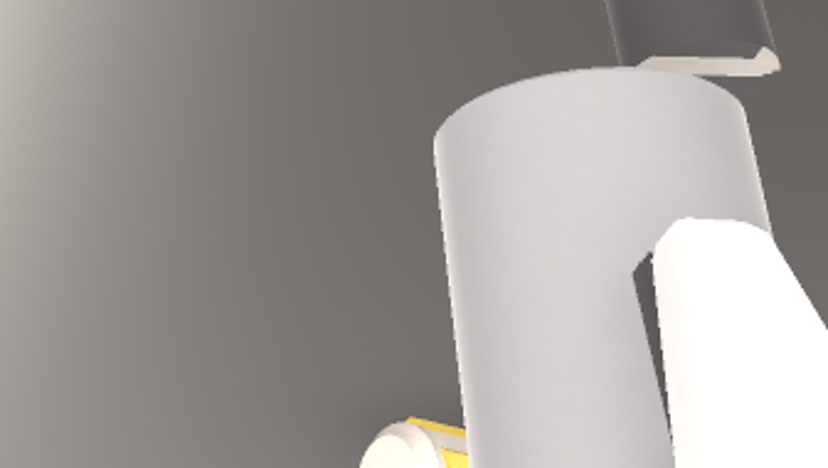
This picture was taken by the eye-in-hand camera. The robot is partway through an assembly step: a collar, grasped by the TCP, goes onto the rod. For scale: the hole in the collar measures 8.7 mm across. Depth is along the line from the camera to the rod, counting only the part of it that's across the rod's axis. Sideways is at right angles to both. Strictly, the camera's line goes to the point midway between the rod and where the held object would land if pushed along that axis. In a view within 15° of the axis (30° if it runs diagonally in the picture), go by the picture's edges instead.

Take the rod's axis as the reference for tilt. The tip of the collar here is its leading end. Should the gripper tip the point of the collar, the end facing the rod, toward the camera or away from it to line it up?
Away from it
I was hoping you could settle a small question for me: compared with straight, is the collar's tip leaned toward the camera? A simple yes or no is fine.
Yes
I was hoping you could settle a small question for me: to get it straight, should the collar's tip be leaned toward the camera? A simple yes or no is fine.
No
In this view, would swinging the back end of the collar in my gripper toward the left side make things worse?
Yes
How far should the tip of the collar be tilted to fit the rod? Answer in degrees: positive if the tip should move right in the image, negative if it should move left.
-2°
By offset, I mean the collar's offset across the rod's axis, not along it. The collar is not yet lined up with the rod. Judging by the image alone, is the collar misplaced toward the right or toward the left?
Toward the left
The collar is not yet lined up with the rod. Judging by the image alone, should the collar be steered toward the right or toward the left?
Toward the right
